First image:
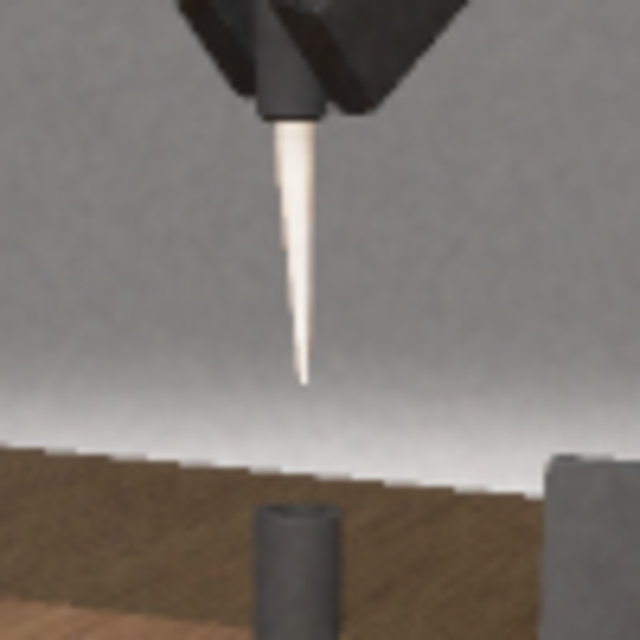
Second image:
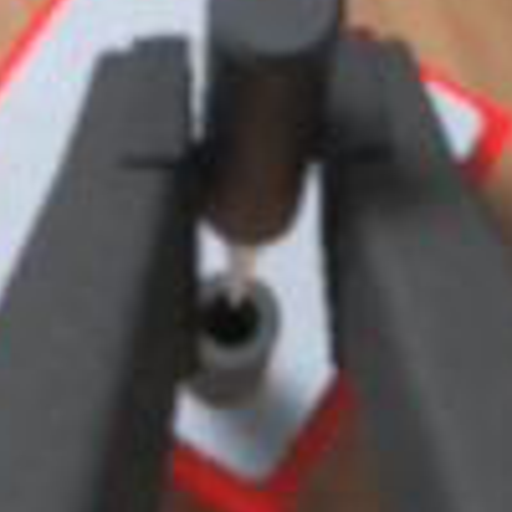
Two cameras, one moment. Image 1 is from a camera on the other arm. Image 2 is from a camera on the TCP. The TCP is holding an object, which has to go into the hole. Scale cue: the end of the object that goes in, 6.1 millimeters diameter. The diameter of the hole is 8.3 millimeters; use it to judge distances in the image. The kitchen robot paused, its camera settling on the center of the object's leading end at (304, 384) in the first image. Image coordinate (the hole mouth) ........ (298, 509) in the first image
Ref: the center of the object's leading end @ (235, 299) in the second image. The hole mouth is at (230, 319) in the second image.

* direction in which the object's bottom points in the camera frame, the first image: [0.04, 0.97, 0.23]
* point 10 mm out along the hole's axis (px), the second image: (233, 306)
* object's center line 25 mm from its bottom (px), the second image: (243, 242)
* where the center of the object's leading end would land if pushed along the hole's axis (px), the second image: (230, 324)
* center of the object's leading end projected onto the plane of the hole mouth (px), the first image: (301, 508)
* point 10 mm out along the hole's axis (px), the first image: (299, 445)
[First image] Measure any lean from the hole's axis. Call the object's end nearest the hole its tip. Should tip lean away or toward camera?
toward
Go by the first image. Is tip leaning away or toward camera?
away
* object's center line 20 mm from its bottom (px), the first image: (299, 254)
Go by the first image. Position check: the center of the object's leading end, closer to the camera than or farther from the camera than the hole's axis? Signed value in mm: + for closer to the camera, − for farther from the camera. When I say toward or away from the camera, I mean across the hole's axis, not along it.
0
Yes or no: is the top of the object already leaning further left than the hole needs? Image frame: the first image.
yes
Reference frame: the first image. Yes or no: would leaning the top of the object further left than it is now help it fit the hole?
no
